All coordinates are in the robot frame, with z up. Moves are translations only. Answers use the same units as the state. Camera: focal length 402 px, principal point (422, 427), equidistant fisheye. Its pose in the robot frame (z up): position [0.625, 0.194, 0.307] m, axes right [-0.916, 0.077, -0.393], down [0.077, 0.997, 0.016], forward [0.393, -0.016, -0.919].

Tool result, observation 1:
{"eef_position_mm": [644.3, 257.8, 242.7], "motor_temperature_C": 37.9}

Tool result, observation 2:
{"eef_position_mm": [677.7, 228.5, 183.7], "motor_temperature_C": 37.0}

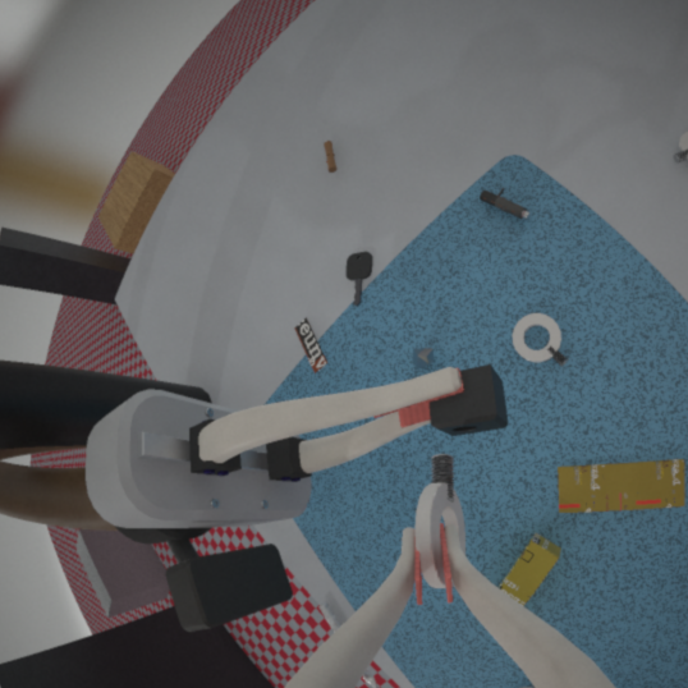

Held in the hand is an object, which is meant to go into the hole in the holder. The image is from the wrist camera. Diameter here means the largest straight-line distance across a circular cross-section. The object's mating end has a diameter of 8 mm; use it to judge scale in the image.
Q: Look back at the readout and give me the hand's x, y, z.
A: [677.7, 228.5, 183.7]
